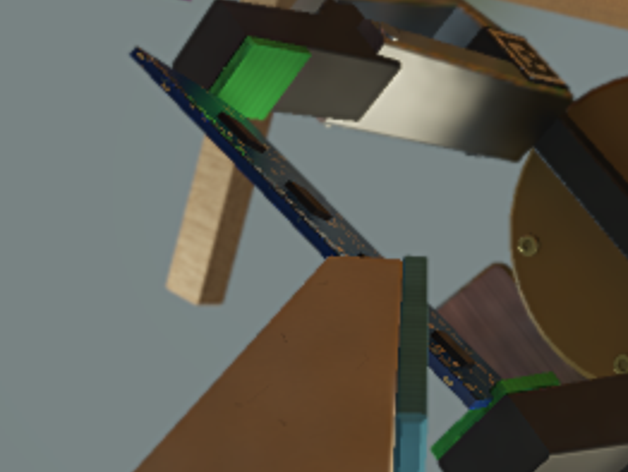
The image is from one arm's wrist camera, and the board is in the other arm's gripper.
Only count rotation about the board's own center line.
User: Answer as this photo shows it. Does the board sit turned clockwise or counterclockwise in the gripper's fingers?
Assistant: counterclockwise
